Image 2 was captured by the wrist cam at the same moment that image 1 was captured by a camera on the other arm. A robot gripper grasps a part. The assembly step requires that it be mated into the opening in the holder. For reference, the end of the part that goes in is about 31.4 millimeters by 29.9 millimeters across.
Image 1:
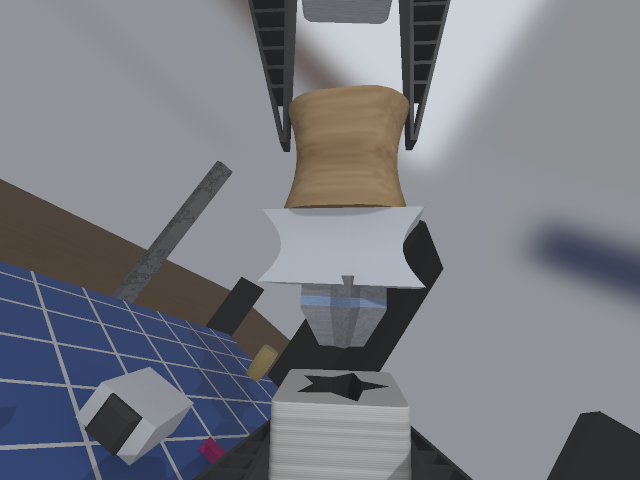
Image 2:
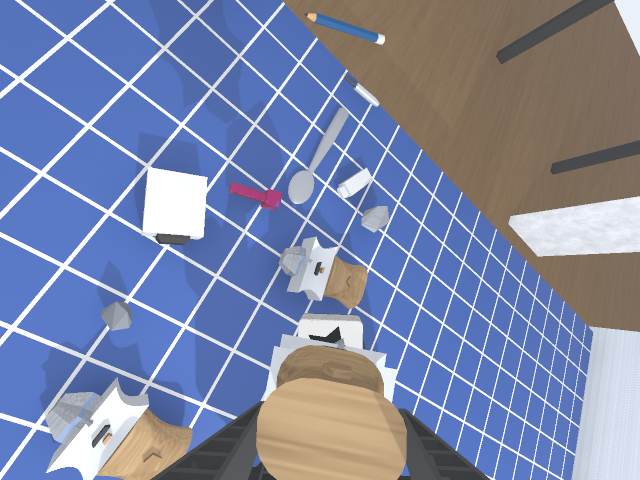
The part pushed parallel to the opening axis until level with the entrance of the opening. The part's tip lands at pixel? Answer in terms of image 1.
[340, 384]
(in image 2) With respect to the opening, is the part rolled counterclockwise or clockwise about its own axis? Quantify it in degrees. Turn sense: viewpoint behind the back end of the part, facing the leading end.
clockwise, 9°
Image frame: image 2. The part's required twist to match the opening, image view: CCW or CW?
CCW
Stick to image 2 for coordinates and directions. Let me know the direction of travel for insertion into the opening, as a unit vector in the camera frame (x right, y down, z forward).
[0.04, 0.06, 1.00]
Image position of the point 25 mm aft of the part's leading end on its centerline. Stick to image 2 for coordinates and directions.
[329, 370]
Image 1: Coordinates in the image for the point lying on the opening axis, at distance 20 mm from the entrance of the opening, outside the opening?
[340, 327]
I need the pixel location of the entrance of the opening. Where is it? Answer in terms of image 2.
[329, 351]
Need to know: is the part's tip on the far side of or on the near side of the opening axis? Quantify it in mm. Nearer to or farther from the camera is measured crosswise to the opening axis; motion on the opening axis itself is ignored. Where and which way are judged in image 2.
near side, 0.6 mm
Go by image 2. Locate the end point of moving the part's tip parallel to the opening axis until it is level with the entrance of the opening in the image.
[329, 350]
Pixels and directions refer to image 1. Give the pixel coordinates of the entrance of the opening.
[340, 384]
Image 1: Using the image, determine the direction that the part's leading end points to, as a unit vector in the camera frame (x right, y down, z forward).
[-0.04, 0.99, -0.16]
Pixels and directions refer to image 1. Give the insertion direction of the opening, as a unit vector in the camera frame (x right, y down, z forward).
[-0.02, 0.99, -0.15]
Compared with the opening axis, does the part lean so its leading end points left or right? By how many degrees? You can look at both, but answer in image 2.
left, 1°
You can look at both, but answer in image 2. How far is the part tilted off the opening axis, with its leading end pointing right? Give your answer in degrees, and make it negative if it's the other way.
-1
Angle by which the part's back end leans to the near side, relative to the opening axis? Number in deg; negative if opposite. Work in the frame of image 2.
+1
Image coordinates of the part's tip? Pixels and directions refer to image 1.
[340, 344]
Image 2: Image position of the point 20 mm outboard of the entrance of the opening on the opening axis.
[329, 361]
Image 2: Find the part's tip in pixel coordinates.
[329, 357]
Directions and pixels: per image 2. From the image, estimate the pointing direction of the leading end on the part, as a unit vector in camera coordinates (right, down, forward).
[0.02, 0.08, 1.00]
